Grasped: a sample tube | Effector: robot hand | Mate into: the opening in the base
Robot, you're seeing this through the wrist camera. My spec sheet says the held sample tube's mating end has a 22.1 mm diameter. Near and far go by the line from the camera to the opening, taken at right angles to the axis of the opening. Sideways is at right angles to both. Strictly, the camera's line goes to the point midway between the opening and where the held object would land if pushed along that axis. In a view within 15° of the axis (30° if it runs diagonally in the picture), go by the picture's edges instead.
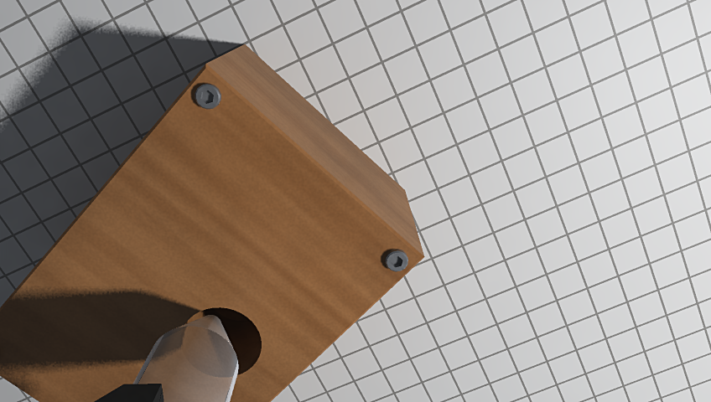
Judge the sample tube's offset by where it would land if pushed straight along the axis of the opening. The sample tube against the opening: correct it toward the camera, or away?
away
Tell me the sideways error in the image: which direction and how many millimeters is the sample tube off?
Left, 4.6 mm
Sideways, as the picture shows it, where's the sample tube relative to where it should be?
Too far left
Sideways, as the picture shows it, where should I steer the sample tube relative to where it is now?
Further right
